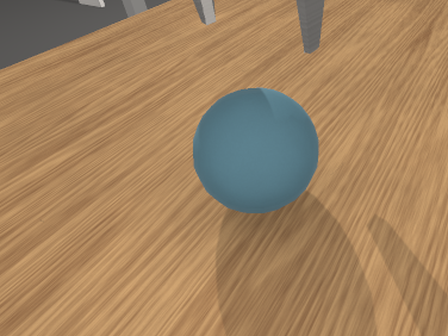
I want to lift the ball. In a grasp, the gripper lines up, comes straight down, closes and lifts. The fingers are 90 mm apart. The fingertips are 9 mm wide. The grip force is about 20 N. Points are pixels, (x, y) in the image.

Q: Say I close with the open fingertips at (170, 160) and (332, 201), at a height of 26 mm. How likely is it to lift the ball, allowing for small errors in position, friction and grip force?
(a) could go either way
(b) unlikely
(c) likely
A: c
